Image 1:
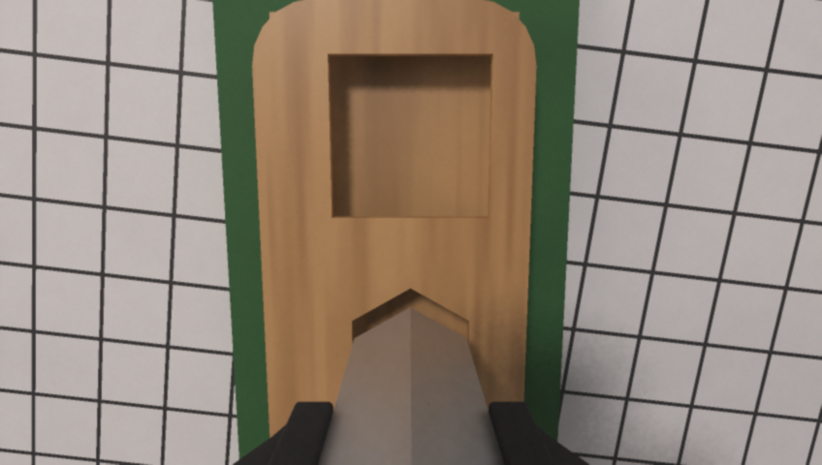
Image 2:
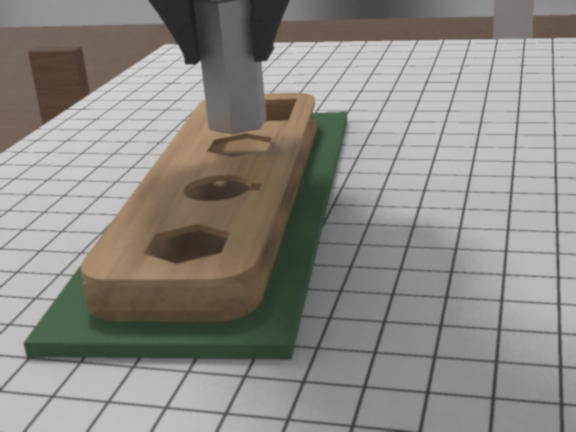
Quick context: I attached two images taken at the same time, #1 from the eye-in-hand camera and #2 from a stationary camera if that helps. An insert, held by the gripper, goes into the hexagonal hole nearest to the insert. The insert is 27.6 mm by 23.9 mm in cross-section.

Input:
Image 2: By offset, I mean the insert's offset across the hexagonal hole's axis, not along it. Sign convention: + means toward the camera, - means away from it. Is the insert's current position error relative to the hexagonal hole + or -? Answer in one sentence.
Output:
The error is -.
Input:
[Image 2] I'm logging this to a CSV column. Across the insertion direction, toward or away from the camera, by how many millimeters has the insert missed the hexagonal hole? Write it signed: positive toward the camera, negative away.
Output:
-0.6
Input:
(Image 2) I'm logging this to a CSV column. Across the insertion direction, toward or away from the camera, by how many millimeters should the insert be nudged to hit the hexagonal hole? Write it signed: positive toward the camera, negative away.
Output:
0.6
